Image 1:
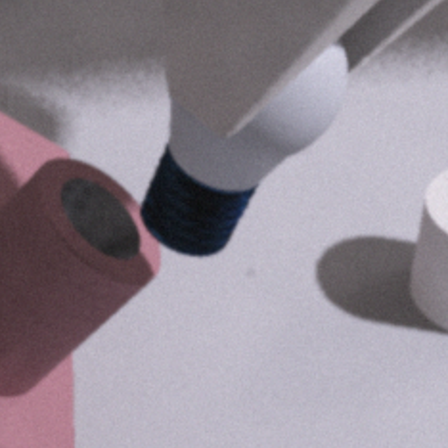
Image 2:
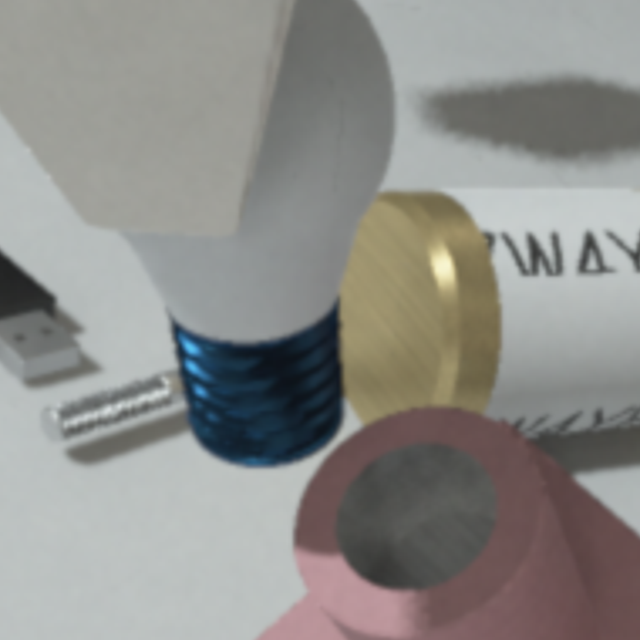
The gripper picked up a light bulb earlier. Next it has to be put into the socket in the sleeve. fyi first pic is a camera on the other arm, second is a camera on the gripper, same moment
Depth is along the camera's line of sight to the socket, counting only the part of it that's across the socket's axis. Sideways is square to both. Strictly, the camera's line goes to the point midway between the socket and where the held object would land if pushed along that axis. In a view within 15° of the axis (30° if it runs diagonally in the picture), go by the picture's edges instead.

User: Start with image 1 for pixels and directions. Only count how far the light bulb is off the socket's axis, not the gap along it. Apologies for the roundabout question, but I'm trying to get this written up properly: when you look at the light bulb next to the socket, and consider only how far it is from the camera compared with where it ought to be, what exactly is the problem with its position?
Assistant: It's too close to the camera
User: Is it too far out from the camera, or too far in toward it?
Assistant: Too far in toward the camera, 5.6 mm.
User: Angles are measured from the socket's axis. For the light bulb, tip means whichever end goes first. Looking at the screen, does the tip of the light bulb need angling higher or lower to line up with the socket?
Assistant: Higher
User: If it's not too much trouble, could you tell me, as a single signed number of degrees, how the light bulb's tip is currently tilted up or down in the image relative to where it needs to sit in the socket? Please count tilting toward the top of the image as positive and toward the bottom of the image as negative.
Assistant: -17°
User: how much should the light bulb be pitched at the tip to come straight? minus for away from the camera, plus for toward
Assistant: +13°
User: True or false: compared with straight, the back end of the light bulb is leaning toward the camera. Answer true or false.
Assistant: true
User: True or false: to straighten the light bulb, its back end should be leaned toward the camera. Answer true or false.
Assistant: false
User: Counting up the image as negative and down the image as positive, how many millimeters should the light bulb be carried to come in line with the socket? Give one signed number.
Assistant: -8.9 mm
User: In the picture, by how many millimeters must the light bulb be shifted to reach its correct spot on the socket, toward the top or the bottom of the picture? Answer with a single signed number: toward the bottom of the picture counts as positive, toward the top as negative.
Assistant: -8.9 mm
